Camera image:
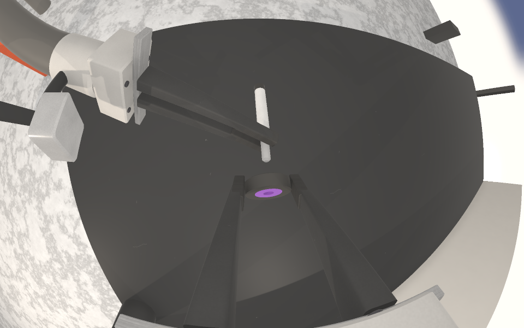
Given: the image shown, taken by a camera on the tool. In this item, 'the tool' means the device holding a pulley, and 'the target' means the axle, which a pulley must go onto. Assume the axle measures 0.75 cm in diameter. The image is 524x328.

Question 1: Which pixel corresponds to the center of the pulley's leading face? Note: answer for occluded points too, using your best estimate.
[266, 181]

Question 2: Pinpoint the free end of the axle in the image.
[266, 161]

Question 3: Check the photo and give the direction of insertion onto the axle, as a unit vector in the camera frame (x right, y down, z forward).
[-0.07, -0.92, 0.39]

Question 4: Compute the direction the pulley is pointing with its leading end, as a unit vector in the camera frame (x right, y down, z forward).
[-0.11, -0.90, 0.42]

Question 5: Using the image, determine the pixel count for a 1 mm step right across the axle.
1.2

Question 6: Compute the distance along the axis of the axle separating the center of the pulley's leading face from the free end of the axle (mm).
19.6 mm

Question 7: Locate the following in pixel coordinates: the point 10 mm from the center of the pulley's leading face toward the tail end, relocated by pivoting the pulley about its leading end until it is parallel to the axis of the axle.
[268, 193]

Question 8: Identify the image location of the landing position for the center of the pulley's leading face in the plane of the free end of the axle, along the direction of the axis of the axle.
[264, 158]

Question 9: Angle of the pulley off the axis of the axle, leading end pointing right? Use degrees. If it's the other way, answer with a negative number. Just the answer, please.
-3

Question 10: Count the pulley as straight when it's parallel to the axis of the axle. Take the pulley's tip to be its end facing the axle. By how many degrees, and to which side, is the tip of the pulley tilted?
3° to the left

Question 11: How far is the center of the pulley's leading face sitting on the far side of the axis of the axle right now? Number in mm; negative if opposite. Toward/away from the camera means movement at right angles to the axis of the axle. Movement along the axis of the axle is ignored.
-5.9

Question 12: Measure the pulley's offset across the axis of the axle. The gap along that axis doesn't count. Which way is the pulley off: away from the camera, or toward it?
toward

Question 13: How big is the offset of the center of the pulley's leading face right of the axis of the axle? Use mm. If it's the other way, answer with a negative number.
-1.1
